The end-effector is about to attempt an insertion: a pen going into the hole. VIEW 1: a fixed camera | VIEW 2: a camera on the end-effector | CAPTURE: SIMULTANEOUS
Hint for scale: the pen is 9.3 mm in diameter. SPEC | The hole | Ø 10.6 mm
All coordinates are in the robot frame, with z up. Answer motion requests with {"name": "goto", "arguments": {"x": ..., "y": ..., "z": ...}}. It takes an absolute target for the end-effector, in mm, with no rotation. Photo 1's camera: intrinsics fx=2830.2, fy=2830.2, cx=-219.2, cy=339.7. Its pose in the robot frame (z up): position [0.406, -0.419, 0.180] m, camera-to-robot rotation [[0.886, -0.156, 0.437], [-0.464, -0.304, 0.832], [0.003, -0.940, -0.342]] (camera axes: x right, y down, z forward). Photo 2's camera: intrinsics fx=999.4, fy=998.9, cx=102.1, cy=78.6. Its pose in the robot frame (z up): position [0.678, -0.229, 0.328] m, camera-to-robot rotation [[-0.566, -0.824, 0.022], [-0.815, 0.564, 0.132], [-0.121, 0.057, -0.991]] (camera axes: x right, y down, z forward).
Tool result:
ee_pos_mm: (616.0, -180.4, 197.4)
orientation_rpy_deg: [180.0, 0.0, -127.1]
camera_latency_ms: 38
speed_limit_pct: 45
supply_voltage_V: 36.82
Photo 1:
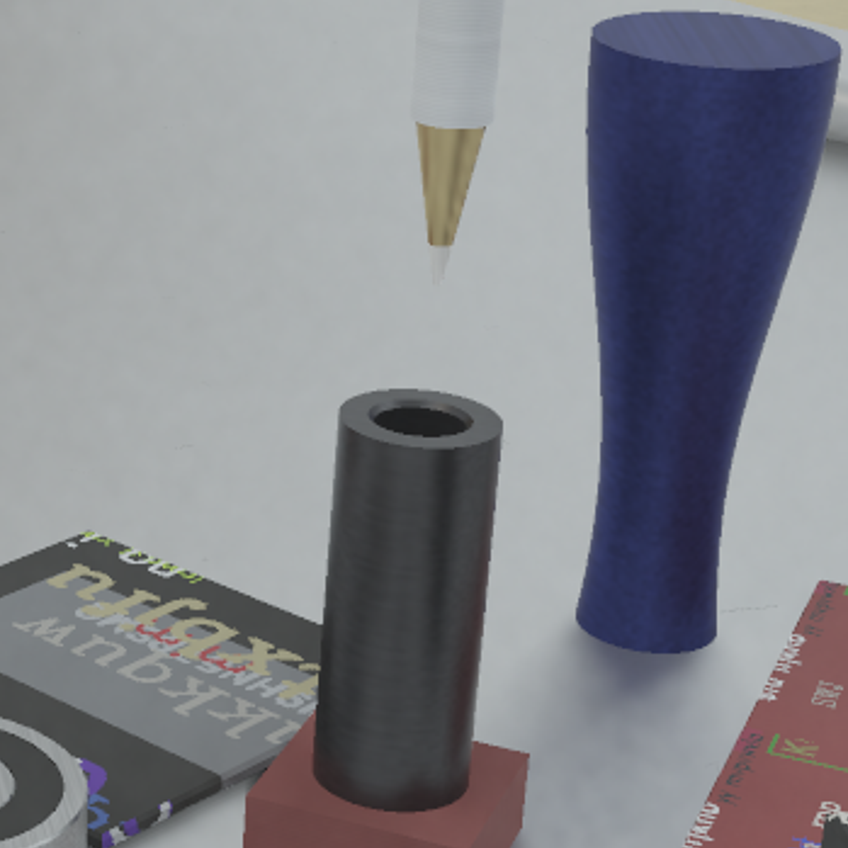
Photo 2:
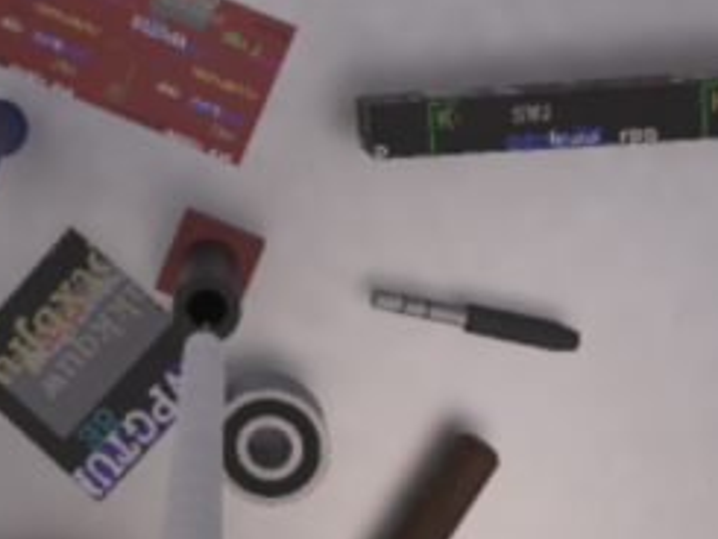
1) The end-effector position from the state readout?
(616.0, -180.4, 197.4)
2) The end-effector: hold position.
{"name": "goto", "arguments": {"x": 616.0, "y": -180.4, "z": 197.4}}
